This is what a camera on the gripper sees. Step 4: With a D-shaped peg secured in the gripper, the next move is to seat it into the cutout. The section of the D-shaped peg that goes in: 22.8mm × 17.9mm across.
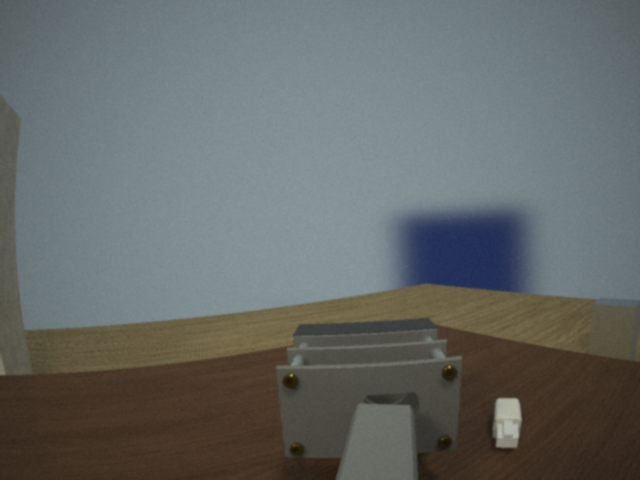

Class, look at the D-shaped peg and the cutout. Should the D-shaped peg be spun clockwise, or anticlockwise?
anticlockwise
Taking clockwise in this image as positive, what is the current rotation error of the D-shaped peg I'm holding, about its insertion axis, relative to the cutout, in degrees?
+3°
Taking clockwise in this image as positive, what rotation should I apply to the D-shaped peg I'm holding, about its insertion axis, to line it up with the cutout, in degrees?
-3°
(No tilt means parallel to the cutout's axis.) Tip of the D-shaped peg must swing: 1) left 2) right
1
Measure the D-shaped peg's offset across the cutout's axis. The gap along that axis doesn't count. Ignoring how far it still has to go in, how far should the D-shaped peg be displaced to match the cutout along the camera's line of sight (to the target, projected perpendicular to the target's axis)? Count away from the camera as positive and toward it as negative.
+2 mm
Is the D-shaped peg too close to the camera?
Yes.
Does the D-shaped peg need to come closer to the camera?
No.
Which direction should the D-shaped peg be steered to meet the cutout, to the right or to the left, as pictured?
It should be steered to the right.
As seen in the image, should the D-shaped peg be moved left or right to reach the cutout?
Right
